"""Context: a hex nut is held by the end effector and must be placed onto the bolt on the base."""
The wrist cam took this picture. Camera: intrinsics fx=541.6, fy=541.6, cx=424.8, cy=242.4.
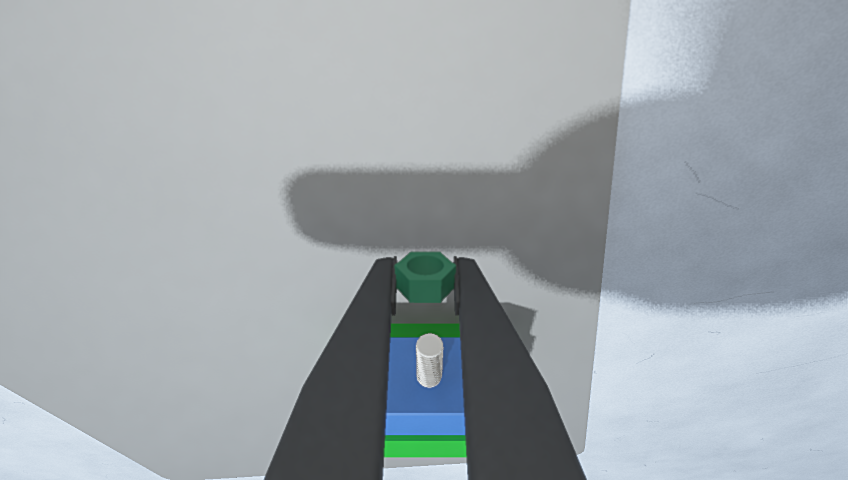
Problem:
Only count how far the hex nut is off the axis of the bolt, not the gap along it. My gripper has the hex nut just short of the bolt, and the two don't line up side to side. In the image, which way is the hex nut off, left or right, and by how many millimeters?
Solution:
Left, 1.3 mm
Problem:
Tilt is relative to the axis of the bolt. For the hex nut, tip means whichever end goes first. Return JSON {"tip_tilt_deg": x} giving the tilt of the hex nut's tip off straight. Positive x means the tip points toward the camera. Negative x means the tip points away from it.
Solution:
{"tip_tilt_deg": 19.9}
